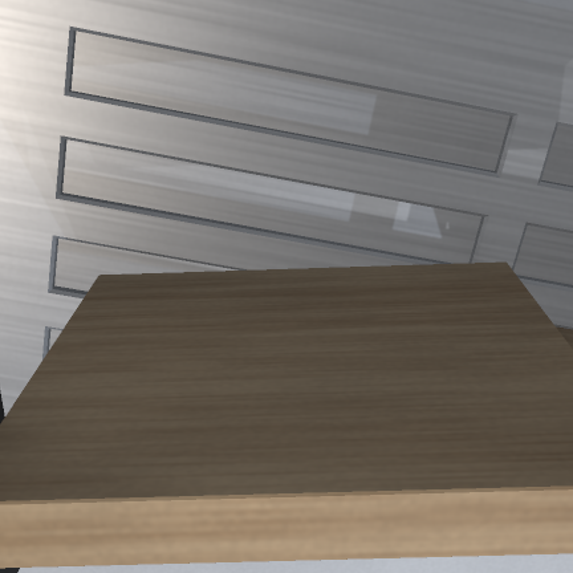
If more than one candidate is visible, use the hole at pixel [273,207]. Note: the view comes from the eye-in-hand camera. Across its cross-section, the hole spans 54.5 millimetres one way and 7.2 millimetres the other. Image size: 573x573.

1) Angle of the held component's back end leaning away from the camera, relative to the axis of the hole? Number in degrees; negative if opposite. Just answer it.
-1

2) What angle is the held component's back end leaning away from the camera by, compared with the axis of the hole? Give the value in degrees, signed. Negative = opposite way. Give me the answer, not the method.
-1

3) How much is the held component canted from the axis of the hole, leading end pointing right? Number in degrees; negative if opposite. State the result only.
1

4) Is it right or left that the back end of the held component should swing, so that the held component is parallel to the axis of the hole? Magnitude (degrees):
Right, 1°

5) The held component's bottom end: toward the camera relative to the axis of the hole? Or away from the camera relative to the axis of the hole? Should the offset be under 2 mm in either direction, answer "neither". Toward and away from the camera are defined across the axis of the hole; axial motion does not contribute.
Away

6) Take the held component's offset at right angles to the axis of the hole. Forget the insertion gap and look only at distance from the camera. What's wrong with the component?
Too far from the camera.

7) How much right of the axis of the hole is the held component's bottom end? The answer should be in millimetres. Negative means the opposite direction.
4

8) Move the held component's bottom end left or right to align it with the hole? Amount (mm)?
Left, 4 mm

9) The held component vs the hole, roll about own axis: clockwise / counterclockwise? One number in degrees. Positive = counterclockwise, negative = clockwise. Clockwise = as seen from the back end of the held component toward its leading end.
13

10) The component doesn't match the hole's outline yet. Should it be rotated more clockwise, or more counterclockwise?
It should be rotated more clockwise.

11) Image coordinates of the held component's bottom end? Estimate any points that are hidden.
[302, 289]

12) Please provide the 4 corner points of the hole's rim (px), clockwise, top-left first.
[64, 139], [485, 218], [470, 270], [59, 195]

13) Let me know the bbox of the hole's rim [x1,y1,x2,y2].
[59, 139, 485, 270]

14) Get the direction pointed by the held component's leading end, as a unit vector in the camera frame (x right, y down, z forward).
[0.01, -0.39, 0.92]

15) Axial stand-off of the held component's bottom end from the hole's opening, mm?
Hard to tell when looking along the axis: about 0 to 8 mm. A side view would help.

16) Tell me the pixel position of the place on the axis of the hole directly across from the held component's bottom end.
[273, 210]

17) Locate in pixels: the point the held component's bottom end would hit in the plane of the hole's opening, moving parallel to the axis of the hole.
[302, 285]
